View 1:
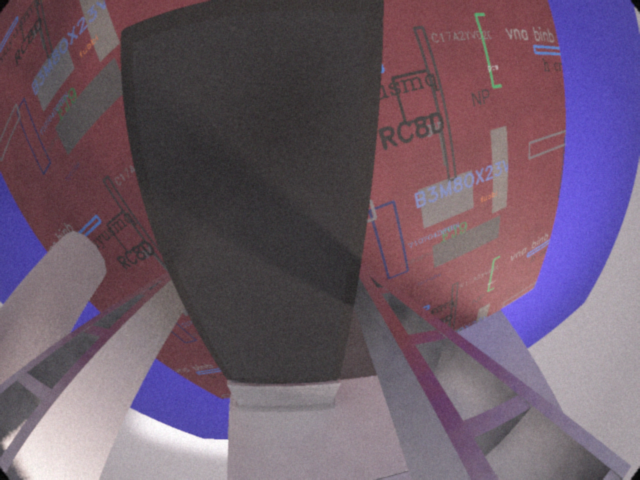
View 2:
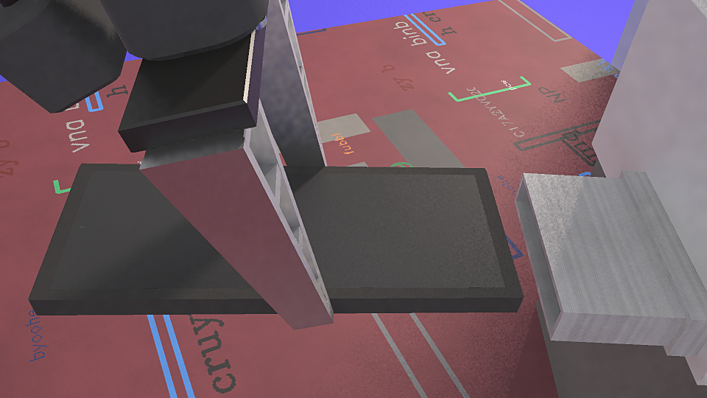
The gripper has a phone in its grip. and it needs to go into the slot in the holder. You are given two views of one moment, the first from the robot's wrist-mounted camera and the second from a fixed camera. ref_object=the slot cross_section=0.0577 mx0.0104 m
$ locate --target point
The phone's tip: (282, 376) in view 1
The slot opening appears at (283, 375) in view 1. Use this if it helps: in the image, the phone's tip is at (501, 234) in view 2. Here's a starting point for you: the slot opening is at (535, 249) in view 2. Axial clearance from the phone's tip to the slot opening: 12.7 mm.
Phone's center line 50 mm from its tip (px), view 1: (268, 313)
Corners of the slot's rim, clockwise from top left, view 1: (231, 366), (334, 364), (337, 380), (230, 382)
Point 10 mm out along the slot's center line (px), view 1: (282, 367)
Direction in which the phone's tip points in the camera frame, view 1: [-0.02, 0.83, 0.55]
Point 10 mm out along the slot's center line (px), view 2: (505, 247)
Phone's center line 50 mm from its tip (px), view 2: (344, 233)
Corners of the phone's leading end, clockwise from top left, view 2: (486, 171), (524, 297), (519, 308), (483, 183)
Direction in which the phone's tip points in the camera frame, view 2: [1.00, 0.01, 0.08]
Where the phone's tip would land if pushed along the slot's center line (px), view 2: (541, 236)
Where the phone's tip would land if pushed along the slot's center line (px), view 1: (283, 385)
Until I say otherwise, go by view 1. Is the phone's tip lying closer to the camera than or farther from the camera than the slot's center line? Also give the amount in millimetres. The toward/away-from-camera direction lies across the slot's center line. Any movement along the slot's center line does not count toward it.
Closer, 6 mm
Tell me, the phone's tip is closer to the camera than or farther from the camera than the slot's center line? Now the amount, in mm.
Closer, 6 mm
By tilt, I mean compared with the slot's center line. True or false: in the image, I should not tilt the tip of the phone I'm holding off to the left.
False
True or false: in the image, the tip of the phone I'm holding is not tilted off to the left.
True
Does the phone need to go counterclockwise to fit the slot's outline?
Yes
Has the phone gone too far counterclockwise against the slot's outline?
No
